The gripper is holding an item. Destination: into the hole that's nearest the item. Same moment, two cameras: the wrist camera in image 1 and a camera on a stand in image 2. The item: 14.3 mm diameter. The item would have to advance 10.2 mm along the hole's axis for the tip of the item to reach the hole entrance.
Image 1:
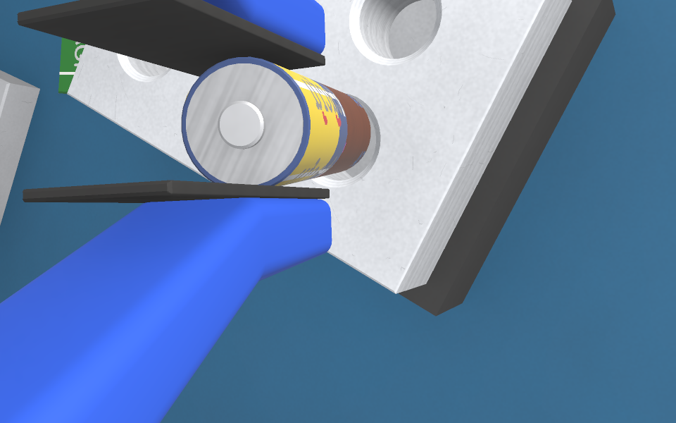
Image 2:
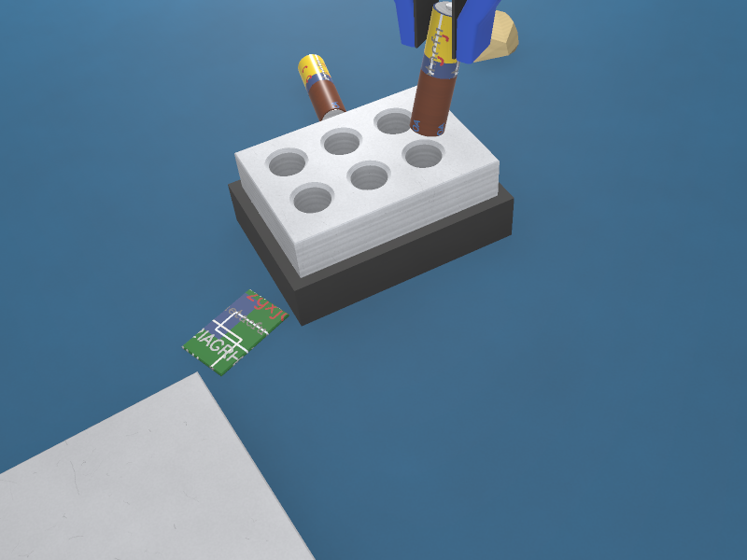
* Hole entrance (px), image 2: (423, 153)
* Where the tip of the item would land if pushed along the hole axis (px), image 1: (353, 137)
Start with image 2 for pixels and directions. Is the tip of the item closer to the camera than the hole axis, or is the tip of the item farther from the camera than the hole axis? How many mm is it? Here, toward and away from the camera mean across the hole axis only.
Farther, 3 mm
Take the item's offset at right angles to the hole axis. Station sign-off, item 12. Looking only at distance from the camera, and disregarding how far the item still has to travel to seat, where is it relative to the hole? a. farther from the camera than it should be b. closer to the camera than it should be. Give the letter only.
a
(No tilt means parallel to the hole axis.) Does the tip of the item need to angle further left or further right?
Further right
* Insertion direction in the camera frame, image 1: [0.41, -0.01, 0.91]
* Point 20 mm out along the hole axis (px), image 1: (285, 130)
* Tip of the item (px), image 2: (426, 128)
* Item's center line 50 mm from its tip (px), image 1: (243, 125)
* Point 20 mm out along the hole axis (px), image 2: (422, 113)
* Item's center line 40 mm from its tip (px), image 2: (446, 34)
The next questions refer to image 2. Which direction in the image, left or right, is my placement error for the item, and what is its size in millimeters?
Right, 2 mm
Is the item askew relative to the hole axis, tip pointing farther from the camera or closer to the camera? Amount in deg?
Closer, 9 degrees
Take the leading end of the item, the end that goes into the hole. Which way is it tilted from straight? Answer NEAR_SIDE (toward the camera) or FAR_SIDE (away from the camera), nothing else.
NEAR_SIDE
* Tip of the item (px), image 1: (330, 132)
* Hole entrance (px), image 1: (336, 140)
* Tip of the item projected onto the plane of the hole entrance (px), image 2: (427, 148)
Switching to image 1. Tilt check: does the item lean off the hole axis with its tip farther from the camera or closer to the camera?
Farther
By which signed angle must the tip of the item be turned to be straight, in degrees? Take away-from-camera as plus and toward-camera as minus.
-15°
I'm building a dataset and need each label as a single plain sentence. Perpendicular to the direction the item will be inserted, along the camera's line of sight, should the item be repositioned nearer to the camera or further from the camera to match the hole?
It should be repositioned further from the camera.
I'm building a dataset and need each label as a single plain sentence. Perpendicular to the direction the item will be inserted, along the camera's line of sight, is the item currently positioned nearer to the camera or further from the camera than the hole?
It is positioned nearer to the camera.
